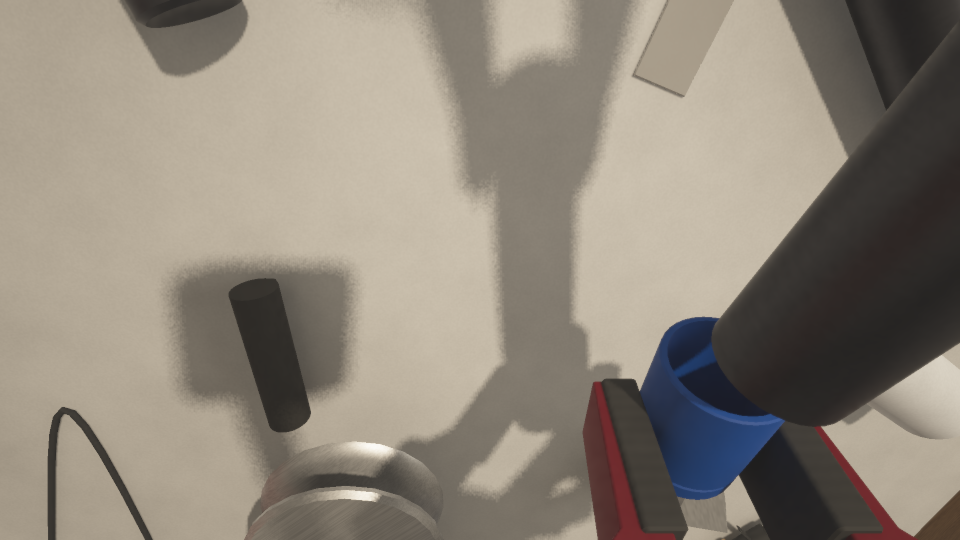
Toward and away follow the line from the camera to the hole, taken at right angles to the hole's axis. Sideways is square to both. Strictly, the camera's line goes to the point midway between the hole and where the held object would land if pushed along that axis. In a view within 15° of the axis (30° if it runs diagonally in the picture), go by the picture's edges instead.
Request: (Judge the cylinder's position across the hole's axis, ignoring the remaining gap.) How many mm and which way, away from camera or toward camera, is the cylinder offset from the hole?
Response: 5 mm toward the camera.

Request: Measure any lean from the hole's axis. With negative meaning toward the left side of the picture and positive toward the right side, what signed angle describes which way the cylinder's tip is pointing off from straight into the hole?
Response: -8°

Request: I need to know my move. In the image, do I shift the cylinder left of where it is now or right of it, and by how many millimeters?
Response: Left of it, 7 mm

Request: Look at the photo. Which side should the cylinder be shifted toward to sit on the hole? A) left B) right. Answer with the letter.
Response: A

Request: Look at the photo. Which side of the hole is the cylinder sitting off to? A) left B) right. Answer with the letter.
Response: B
